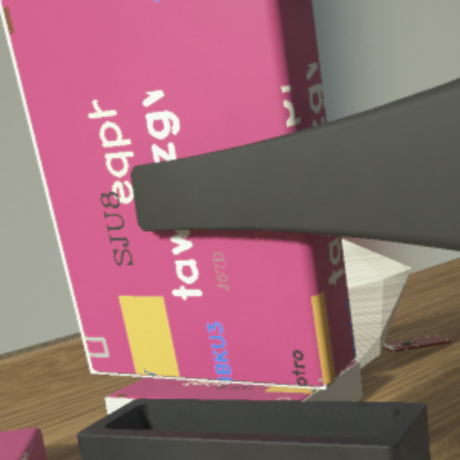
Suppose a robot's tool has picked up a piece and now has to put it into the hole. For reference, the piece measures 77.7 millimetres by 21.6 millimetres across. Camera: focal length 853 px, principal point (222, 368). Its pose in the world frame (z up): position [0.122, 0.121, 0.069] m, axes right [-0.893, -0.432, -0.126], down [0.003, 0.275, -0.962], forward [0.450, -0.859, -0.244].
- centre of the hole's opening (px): (246, 418)
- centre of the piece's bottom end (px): (218, 366)
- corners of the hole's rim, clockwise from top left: (99, 428), (141, 403), (403, 408), (379, 438)
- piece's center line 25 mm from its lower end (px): (202, 282)
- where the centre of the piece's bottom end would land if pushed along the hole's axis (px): (222, 400)

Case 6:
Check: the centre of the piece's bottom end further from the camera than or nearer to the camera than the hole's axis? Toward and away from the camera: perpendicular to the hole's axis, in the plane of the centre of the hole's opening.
further

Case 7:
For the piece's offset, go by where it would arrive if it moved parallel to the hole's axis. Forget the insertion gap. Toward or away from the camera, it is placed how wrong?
Too far away from the camera

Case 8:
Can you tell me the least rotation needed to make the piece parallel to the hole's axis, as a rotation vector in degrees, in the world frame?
[8, 1, 0]

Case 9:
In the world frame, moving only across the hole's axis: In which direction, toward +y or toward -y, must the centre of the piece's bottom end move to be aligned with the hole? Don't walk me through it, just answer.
+y

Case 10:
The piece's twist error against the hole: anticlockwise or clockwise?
The twist error is clockwise.

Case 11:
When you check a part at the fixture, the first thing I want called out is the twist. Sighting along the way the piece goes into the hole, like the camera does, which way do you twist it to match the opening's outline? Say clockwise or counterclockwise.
counterclockwise

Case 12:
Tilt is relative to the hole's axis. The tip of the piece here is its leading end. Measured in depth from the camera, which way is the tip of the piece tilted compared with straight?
Away from the camera

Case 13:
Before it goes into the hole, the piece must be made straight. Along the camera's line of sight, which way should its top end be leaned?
Away from the camera

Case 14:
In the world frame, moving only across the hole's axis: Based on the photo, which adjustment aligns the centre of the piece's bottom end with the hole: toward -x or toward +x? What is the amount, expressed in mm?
14.3 mm -x

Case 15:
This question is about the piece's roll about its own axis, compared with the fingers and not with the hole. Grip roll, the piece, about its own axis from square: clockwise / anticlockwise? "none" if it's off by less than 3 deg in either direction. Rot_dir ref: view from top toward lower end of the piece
none

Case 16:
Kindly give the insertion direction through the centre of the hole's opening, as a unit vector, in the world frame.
[0.00, 0.00, -1.00]

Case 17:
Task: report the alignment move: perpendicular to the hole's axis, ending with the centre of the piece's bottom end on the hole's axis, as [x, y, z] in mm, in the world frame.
[-14.3, 15.2, 0.0]

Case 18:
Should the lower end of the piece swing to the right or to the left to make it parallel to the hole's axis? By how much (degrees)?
3 deg left
